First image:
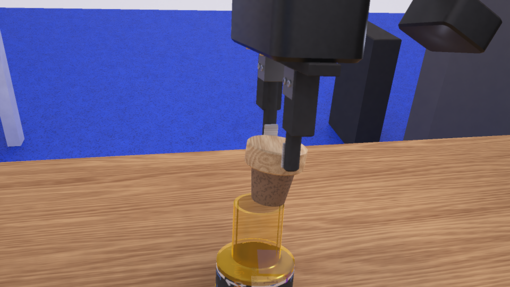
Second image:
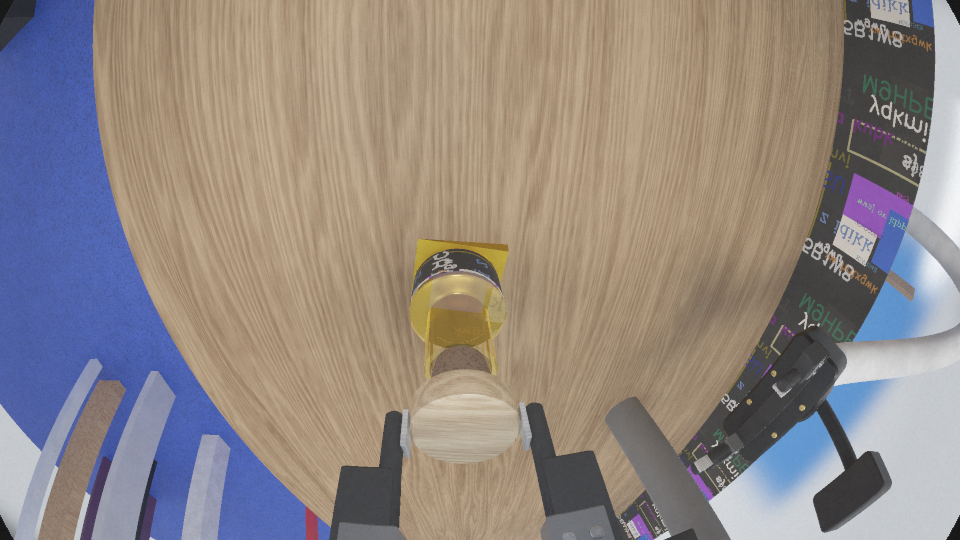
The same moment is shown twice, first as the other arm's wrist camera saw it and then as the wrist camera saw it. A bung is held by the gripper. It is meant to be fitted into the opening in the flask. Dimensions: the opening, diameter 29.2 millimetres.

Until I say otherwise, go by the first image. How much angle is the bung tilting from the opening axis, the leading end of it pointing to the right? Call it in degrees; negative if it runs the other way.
-6
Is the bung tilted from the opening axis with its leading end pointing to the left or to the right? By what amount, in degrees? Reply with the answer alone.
Left, 6°
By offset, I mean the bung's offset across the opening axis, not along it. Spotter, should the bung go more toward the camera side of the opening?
Yes
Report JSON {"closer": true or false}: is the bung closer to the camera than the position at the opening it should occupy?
{"closer": false}
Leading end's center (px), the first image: (268, 199)
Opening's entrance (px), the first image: (258, 203)
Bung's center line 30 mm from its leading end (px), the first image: (275, 157)
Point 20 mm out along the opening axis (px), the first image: (260, 175)
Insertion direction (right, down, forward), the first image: [-0.05, 0.95, 0.30]
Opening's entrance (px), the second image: (460, 371)
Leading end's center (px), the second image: (460, 365)
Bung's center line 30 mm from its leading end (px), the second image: (464, 415)
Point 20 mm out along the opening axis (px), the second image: (462, 404)
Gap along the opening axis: 2.8 mm
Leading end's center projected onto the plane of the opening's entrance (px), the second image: (460, 361)
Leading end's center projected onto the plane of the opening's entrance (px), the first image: (267, 202)
